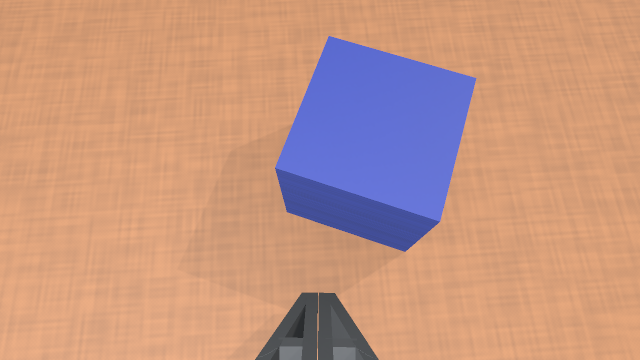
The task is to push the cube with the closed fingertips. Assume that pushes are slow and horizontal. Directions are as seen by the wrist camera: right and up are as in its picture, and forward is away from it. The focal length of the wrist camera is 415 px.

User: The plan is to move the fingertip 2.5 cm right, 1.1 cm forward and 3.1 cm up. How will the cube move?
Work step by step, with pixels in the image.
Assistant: The push goes from [318, 313] to [404, 197].
In the image, it goes mostly up.
The center of mass is at [370, 153]. Projected to the push's height, it's at [365, 168].
The push's line passes right of the center of mass.
Pushing up, right of the center of mass, turns it counterclockwise.
Answer: It slides, and turns counterclockwise by about 35° (seen from above).
